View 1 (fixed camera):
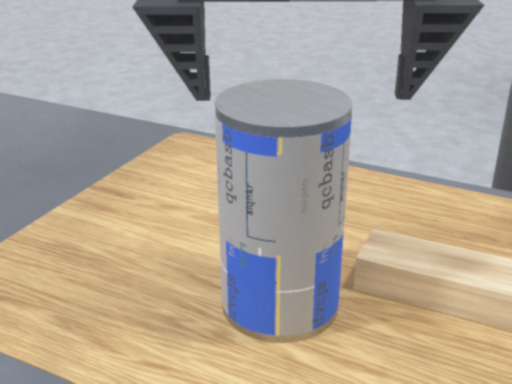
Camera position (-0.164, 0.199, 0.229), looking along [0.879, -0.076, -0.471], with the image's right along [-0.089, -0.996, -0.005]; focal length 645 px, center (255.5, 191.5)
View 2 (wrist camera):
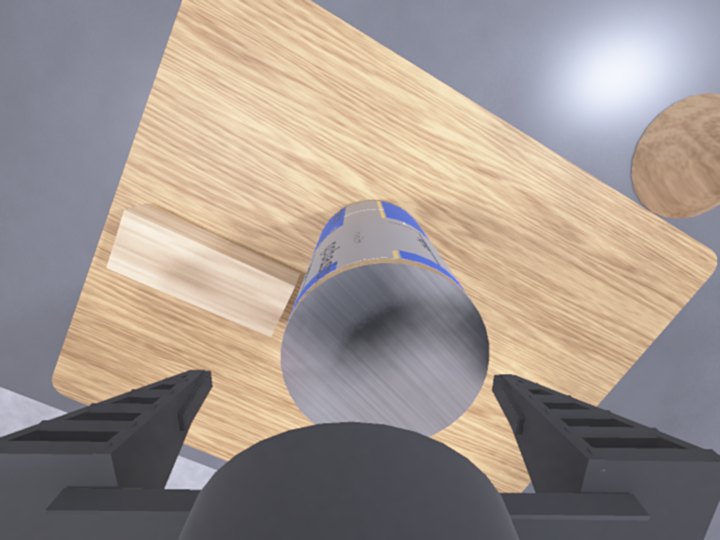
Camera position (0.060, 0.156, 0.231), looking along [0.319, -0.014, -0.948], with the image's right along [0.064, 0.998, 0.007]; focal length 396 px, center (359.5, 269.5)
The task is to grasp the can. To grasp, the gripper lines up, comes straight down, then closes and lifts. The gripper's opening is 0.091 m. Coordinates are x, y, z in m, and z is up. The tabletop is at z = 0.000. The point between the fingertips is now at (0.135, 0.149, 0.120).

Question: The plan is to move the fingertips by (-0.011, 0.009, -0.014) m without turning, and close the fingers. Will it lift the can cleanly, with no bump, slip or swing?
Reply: Yes

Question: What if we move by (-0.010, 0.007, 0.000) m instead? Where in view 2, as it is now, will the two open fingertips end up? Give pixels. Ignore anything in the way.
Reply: (228, 350) and (514, 355)

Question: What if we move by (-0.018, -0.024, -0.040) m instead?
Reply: (179, 287) and (403, 291)
